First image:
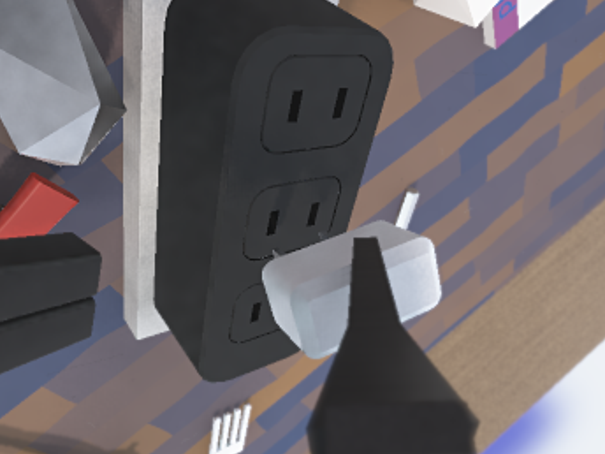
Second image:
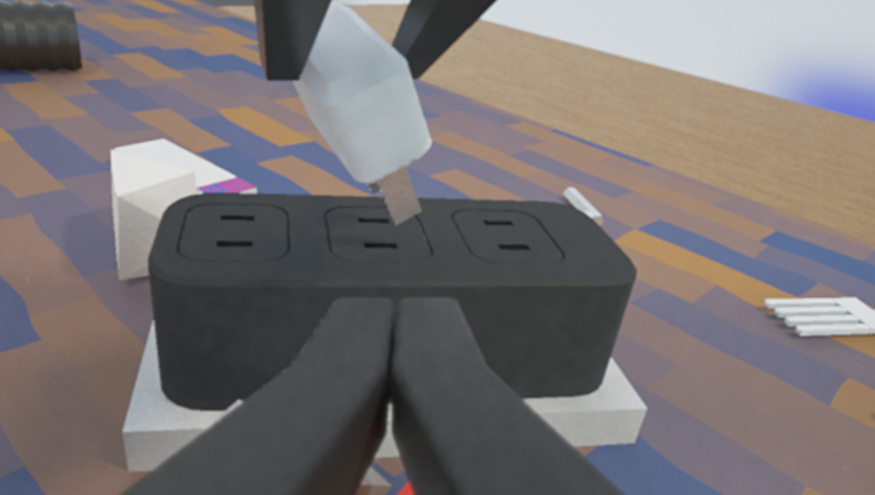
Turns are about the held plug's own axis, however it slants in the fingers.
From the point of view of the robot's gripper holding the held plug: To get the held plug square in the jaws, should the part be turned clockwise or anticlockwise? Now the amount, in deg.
anticlockwise, 3°
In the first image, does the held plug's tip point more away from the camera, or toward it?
away
